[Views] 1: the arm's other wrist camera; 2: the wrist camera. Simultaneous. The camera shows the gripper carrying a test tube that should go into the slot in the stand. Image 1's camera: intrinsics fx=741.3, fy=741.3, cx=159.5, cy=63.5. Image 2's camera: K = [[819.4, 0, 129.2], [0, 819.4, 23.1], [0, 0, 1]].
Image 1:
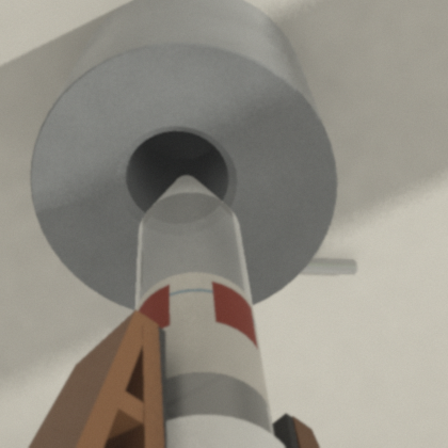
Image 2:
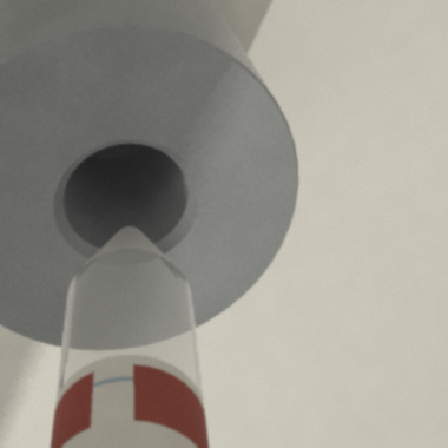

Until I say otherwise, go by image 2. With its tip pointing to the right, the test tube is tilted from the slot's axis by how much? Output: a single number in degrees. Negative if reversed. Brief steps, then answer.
Tip at (129, 238)
30 mm back along its center line: (129, 345)
If it were straight, that would be at (150, 349)
The difference has a component of 19.6 px to the left
At about 6.25 px/mm, that's 19.6 / 6.25 = 3.1 mm
Its back end leans asin(3.1 / 30) = 6° that way, so its tip points to the right
Answer: 6

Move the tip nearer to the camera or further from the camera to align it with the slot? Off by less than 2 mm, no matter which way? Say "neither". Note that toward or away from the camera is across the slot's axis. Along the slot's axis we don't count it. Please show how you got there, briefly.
Image 2: tip at (129, 238), slot at (127, 204)
Image 1: tip at (186, 185), slot at (176, 182)
Let g be the gap along the axis, d the offset away from image 2's camera, and s the offset to the right in image 2
s ≈ -0.8 mm
In image 2 it looks 6.4 mm out along the axis: 0.55 g + 0.83 d = 6.4
In image 1 it looks 0.5 mm out along the axis: 0.45 g - 0.79 d - 0.41 s = 0.5
Solving: g = 6.4 mm, d = 3.4 mm
Answer: nearer

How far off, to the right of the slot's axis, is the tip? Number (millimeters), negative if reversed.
-0.8

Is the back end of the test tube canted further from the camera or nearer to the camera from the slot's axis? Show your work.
If it were straight, the test tube would be seen about 36° from end-on
It's seen about 34° from end-on
Its back end leans 36 - 34 = 2° nearer to the camera, so its tip points further from the camera
Answer: nearer
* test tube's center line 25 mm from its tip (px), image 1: (190, 252)
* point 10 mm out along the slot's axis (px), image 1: (175, 201)
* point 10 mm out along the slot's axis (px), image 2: (132, 233)
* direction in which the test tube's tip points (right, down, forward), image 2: [0.00, -0.32, 0.95]
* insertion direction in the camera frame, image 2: [-0.11, -0.35, 0.93]
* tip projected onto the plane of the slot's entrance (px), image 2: (126, 219)
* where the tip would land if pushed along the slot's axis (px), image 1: (187, 173)
